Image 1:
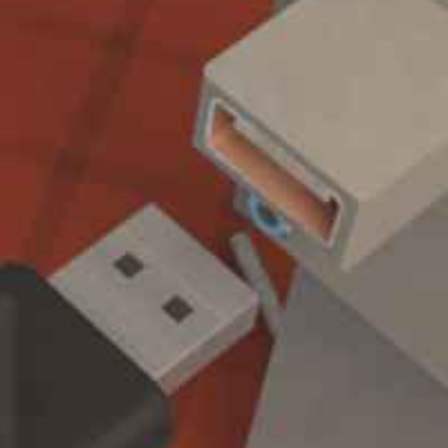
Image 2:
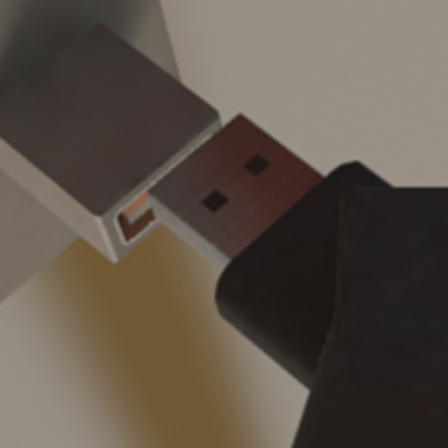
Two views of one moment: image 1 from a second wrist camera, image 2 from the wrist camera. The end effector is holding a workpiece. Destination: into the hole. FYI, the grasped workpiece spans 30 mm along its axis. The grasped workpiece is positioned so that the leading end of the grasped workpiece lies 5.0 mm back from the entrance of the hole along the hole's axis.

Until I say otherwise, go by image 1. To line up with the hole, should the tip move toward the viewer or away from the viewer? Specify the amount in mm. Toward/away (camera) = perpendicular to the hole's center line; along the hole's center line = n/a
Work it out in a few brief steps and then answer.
Image 1: tip at (203, 263), hole at (271, 171)
Image 2: tip at (196, 163), hole at (168, 189)
Let g be the gap along the axis, d the offset away from image 1's camera, and s the offset downward in image 1
s ≈ 2.5 mm
In image 1 it looks 8.4 mm out along the axis: 0.85 g + 0.53 d - 0.01 s = 8.4
In image 2 it looks 0.5 mm out along the axis: 0.86 g - 0.38 d - 0.35 s = 0.5
Solving: g = 5.0 mm, d = 7.8 mm
Answer: 7.8 mm toward
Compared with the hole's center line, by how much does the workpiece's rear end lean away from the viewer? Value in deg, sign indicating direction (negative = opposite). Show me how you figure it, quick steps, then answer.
If it were straight, the workpiece would be seen about 62° from end-on
It's seen about 62° from end-on
Its rear end leans 62 - 62 = 0°
Answer: 0
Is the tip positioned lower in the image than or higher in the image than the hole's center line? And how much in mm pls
2.5 mm lower
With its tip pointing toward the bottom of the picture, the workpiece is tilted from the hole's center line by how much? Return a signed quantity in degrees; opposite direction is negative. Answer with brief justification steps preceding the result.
Tip at (203, 263)
10 mm back along its center line: (109, 334)
If it were straight, that would be at (109, 334)
The difference has a component of 0.5 px toward the bottom of the picture
At about 13.16 px/mm, that's 0.5 / 13.16 = 0.0 mm
Its rear end leans asin(0.0 / 10) = 0° that way
Answer: 0
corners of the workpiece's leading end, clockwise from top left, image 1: (152, 199), (262, 295), (254, 327), (147, 233)
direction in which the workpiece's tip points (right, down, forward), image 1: [0.75, -0.57, 0.34]
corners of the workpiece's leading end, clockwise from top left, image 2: (144, 189), (239, 110), (245, 138), (153, 216)
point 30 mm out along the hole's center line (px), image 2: (390, 366)
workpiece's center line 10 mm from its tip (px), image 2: (272, 222)
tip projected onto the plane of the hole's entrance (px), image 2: (160, 134)
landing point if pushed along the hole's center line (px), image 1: (248, 229)
